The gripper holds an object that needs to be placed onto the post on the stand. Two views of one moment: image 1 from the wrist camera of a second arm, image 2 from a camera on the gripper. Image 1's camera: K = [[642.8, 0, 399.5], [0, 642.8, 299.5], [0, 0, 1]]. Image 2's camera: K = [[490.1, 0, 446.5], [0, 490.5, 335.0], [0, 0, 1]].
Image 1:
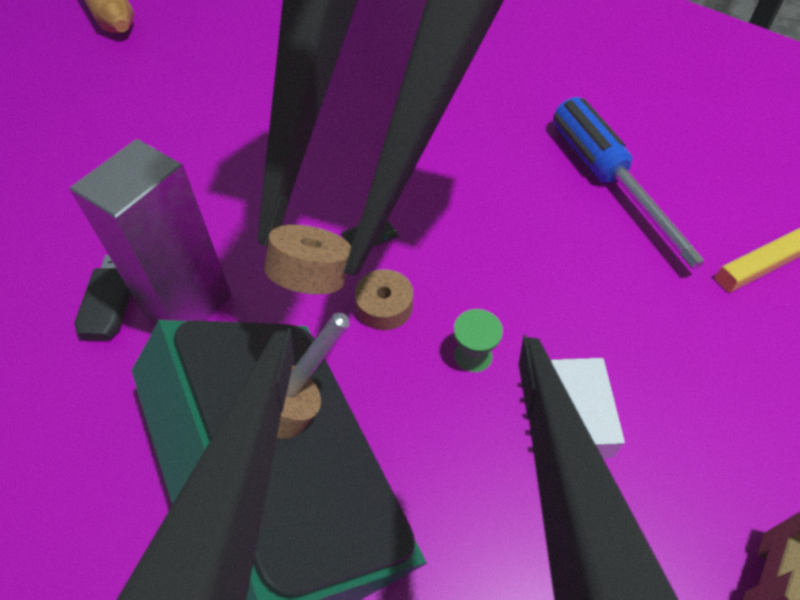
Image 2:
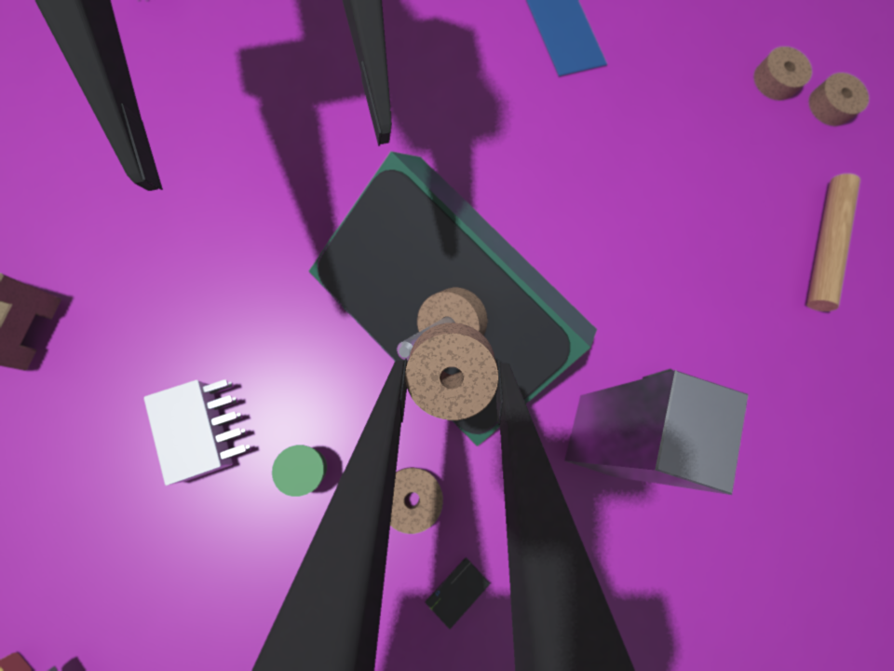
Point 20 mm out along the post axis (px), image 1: (372, 279)
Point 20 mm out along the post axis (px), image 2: (376, 369)
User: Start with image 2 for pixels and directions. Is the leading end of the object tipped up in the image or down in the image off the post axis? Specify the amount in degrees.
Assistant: 1° up
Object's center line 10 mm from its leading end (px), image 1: (309, 249)
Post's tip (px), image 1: (343, 317)
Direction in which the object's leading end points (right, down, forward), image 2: [0.02, -0.29, 0.96]
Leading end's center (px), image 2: (452, 363)
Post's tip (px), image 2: (404, 352)
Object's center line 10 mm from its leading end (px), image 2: (451, 374)
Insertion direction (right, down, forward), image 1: [-0.55, 0.68, 0.48]
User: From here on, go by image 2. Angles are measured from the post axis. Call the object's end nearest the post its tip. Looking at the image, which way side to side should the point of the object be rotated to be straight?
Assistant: Right
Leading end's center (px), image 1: (304, 274)
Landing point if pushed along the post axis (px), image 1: (298, 284)
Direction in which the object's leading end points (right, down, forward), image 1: [-0.24, 0.85, 0.46]
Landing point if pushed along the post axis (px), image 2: (457, 359)
